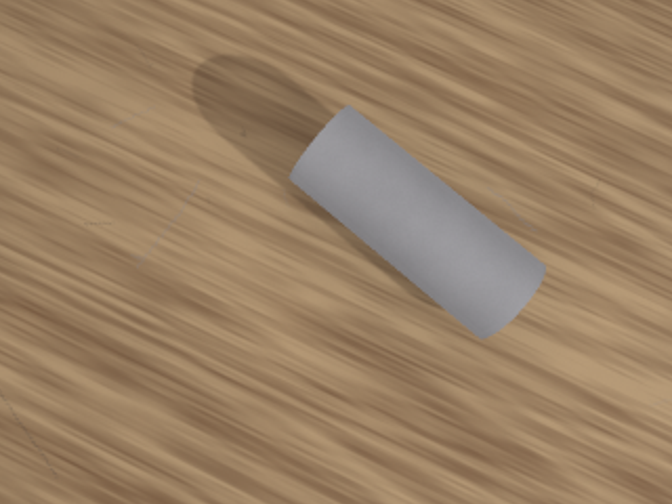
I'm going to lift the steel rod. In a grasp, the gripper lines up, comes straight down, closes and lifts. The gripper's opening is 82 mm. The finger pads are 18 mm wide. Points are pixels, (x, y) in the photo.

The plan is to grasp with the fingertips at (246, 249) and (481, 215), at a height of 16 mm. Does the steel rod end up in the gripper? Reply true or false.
false
